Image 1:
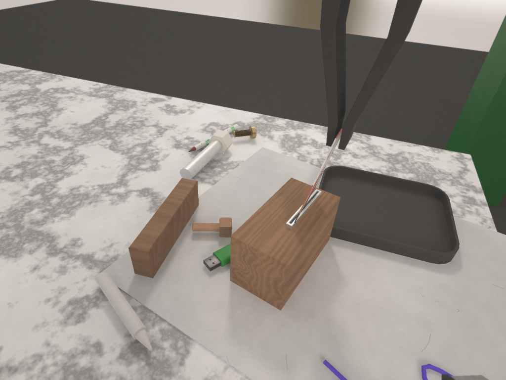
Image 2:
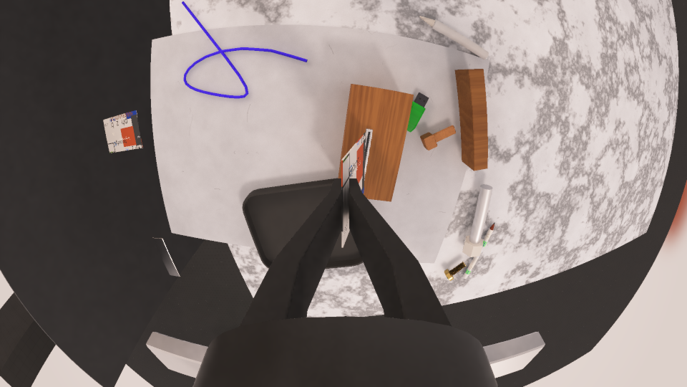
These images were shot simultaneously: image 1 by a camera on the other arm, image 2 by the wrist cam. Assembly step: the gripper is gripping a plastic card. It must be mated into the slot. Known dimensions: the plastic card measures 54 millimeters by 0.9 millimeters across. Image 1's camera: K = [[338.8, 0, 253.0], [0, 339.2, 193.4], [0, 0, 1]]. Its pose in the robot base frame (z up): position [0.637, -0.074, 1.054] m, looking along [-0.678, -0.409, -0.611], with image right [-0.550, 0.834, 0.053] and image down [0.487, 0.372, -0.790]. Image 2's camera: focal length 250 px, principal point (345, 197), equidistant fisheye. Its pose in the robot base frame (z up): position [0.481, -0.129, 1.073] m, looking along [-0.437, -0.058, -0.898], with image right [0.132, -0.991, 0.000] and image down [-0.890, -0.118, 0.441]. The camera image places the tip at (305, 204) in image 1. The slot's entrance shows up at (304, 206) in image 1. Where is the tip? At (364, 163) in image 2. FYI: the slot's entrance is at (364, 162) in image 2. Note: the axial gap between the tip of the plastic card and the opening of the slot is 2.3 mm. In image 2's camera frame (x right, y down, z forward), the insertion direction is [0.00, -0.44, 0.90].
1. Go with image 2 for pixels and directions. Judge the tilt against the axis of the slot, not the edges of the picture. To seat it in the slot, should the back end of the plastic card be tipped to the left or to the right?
right
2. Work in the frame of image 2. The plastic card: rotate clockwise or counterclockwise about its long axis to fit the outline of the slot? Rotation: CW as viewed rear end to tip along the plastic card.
clockwise
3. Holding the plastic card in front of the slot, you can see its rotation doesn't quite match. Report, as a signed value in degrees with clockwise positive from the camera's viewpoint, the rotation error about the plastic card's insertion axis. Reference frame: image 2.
-7.6 degrees
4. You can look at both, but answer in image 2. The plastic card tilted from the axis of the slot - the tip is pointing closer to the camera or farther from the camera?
farther
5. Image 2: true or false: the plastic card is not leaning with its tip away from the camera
false
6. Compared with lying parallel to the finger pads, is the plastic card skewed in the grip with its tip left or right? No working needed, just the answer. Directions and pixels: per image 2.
right
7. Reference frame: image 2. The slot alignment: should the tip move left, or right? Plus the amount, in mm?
0.0 mm
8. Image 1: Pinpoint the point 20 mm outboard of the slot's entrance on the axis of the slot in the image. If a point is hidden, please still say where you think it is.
(308, 187)
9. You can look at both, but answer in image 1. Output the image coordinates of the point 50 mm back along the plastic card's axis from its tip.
(326, 160)
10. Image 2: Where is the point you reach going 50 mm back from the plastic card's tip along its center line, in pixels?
(353, 184)
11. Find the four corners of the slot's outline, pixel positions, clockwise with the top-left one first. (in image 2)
(368, 132), (370, 132), (360, 190), (358, 190)
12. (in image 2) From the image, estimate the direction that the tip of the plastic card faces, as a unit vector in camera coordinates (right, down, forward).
[0.21, -0.41, 0.89]
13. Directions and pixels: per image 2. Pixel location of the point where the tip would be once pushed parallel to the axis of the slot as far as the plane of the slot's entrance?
(364, 162)
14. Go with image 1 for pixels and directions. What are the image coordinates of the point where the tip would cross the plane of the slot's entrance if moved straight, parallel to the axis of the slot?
(304, 206)
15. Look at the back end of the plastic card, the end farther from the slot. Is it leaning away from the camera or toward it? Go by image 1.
Toward it
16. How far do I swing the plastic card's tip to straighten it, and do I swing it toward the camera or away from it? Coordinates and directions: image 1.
4.2°, toward the camera
